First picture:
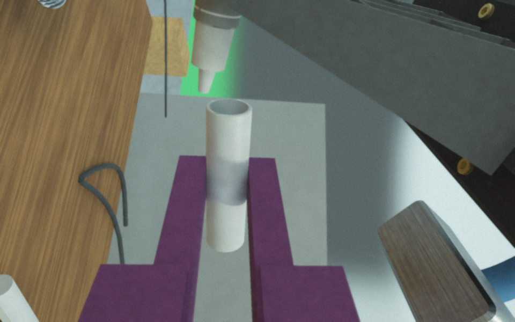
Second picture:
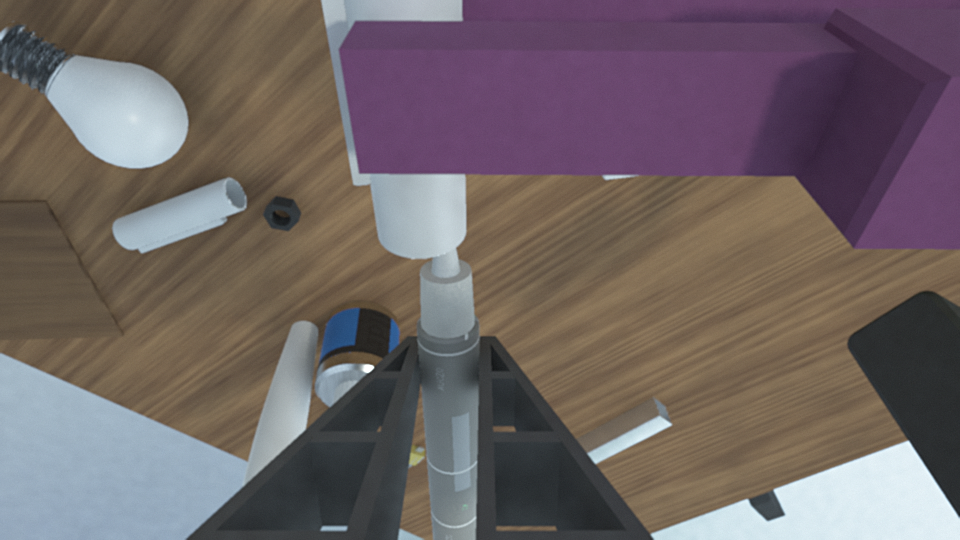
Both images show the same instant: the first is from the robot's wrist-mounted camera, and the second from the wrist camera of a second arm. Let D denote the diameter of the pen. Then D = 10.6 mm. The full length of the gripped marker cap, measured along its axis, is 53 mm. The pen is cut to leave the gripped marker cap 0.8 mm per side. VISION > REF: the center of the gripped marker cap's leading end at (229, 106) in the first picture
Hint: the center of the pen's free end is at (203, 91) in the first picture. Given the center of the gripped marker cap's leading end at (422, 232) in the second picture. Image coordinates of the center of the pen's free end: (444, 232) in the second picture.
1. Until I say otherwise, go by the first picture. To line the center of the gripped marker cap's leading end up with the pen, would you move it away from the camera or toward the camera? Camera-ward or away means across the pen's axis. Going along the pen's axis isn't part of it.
toward
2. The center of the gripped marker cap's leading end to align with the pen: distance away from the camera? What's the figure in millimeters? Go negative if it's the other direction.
-3.1
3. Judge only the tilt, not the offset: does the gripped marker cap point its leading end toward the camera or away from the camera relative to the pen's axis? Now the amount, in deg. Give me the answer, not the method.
0.0 degrees
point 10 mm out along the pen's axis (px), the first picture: (197, 121)
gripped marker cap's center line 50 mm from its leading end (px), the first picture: (225, 231)
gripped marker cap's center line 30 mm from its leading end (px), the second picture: (406, 39)
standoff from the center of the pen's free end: 4.4 mm
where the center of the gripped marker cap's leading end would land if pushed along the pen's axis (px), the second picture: (424, 255)
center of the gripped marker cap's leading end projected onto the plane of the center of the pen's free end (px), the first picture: (232, 93)
